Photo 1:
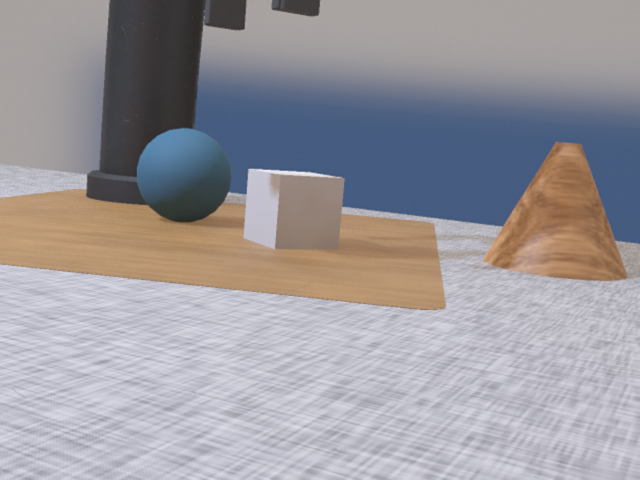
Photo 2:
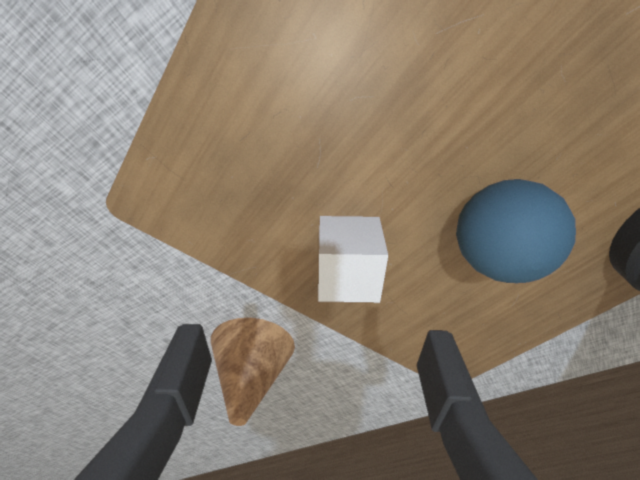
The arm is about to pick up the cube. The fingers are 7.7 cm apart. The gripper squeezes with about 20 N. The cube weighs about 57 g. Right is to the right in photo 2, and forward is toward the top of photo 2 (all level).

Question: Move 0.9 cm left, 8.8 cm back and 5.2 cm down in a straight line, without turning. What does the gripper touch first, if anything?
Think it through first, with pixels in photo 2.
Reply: Path of the gripper's tip: (314, 345) to (304, 360)
Height above the table: 11.6 cm to 6.5 cm
Nothing is in the way.
Answer: Nothing
